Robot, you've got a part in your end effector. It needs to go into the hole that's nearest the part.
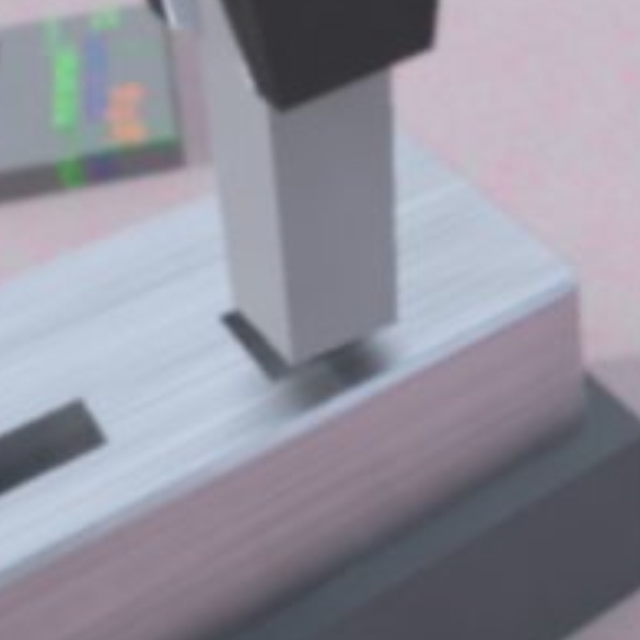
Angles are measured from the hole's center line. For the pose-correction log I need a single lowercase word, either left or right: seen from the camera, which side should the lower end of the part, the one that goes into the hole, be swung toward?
right
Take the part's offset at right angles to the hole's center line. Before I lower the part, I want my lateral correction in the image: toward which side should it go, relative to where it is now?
The left.
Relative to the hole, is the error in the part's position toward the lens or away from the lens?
Toward the lens
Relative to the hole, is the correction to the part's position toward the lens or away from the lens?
Away from the lens
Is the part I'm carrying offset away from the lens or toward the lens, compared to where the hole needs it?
It's offset toward the lens.
